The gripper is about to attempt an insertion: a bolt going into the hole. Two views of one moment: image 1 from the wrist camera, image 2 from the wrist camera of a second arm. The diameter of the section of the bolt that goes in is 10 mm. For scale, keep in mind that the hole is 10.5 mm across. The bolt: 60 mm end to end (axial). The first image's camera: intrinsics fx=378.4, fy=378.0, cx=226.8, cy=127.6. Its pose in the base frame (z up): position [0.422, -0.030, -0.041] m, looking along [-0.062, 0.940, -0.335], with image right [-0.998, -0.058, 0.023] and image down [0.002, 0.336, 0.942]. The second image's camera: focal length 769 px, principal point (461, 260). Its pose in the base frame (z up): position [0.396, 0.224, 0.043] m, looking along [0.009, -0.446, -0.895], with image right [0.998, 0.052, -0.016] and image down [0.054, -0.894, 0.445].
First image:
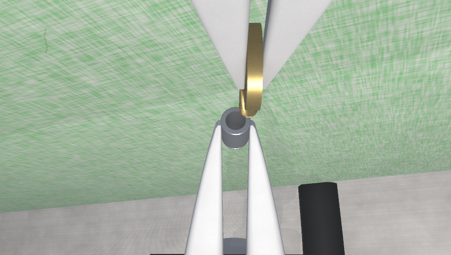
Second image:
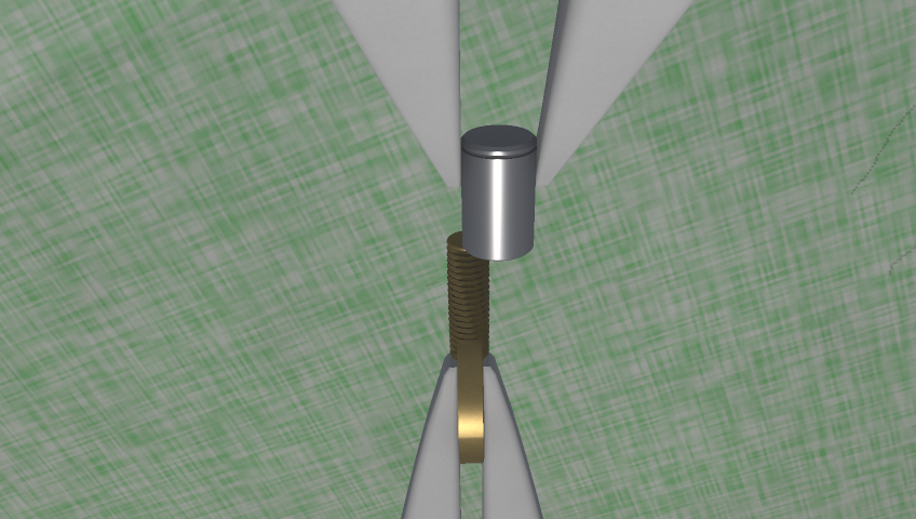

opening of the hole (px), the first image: (235, 120)
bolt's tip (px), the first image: (248, 109)
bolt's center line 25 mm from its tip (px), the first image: (250, 87)
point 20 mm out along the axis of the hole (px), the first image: (236, 104)
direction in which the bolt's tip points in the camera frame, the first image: [0.01, 0.36, 0.93]
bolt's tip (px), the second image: (467, 239)
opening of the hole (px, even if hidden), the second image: (497, 245)
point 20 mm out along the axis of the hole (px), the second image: (497, 322)
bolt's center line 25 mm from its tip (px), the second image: (469, 331)
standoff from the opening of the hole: 1 mm
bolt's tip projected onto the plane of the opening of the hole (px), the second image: (467, 234)
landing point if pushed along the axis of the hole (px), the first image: (248, 110)
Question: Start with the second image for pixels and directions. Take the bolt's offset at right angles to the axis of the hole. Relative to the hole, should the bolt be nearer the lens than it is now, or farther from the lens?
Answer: Nearer
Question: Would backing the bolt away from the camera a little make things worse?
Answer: Yes
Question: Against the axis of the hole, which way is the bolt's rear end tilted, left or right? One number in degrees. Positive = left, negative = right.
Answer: 0
